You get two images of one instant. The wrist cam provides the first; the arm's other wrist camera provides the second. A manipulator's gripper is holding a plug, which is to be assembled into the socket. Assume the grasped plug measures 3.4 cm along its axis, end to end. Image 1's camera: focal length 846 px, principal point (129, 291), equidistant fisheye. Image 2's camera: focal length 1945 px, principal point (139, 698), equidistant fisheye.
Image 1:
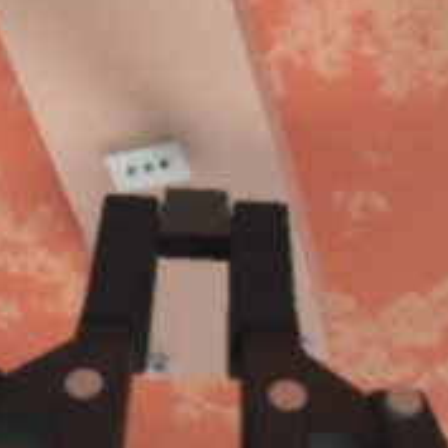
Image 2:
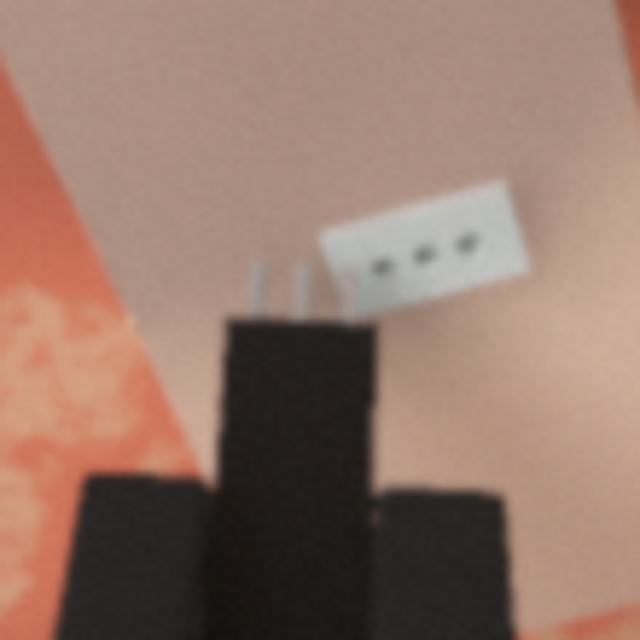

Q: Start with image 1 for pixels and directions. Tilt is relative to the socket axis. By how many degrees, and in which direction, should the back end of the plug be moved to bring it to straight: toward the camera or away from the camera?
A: 18°, away from the camera

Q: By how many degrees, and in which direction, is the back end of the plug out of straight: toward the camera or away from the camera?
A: 18°, toward the camera

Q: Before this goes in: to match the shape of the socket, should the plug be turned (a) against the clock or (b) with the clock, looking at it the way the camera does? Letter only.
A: a

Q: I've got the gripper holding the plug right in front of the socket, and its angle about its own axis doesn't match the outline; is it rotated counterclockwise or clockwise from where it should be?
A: It's rotated 18° clockwise from where it should be.
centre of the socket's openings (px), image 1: (147, 167)
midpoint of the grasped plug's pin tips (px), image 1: (196, 190)
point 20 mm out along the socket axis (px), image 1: (125, 223)
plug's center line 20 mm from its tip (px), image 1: (195, 221)
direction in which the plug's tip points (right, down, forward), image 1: [0.09, -0.37, 0.92]
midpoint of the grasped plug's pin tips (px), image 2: (304, 266)
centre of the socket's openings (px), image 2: (427, 257)
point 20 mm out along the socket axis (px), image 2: (465, 424)
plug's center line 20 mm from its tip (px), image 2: (293, 489)
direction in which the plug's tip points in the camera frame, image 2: [0.08, -0.92, 0.39]
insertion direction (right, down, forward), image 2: [-0.03, -0.77, 0.64]
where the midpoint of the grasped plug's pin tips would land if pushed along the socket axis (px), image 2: (300, 240)
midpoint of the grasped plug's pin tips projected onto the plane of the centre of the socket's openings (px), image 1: (199, 181)

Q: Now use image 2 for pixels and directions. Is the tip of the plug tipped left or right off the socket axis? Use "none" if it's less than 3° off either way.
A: right
